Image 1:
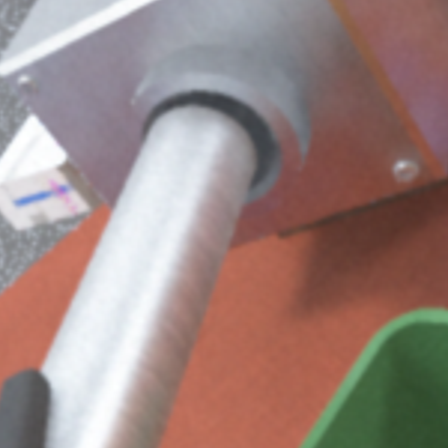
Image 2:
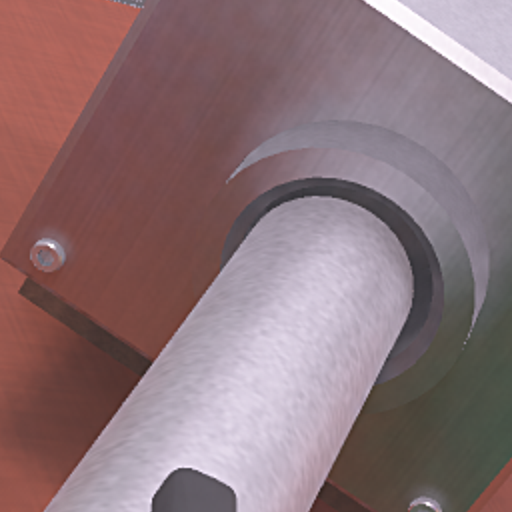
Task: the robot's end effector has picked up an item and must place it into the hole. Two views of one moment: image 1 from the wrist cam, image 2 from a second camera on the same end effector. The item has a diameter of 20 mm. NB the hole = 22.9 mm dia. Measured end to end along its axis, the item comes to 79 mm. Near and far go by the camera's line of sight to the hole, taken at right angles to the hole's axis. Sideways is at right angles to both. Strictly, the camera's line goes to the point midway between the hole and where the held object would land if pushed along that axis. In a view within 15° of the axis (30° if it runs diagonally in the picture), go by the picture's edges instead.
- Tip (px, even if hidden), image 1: [203, 148]
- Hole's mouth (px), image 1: [211, 151]
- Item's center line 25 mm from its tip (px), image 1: [167, 240]
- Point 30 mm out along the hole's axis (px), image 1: [167, 263]
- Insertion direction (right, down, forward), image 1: [0.26, -0.71, 0.65]
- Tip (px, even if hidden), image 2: [329, 275]
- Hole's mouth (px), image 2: [330, 286]
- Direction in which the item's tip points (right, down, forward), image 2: [0.27, -0.46, 0.85]
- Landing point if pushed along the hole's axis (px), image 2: [329, 274]
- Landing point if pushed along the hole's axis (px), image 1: [203, 147]
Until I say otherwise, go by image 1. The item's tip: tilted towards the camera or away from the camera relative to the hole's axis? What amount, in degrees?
0.0°
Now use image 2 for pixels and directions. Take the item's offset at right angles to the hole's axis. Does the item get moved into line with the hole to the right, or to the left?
right
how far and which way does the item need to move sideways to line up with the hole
0.8 mm right
